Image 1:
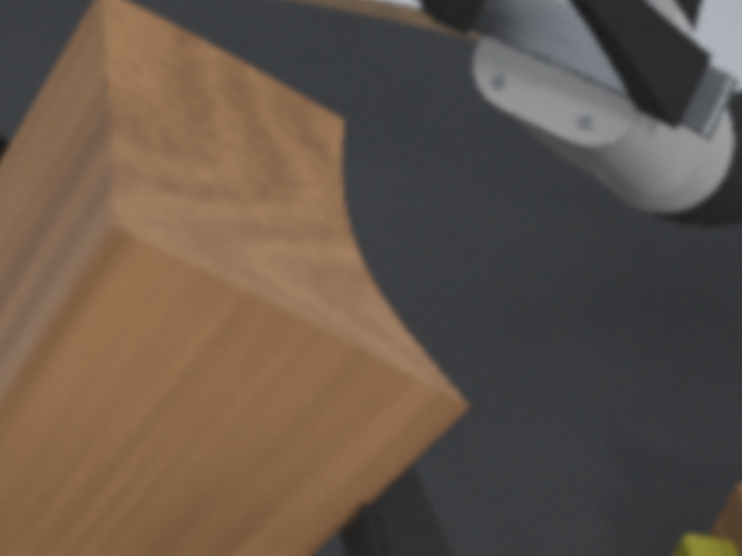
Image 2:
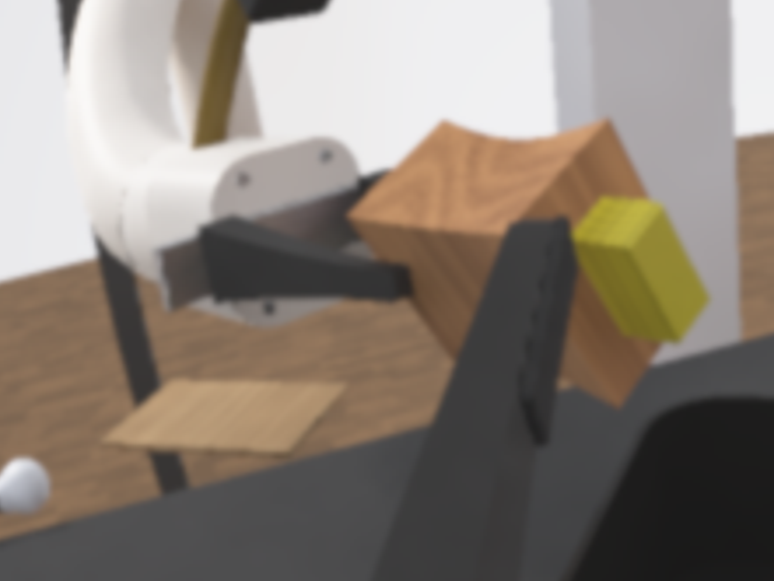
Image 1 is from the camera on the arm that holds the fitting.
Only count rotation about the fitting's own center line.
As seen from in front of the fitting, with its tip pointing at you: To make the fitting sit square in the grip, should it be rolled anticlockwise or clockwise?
Clockwise
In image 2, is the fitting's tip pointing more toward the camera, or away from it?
Toward
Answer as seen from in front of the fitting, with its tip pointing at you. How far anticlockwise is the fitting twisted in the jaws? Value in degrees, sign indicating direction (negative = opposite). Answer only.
27
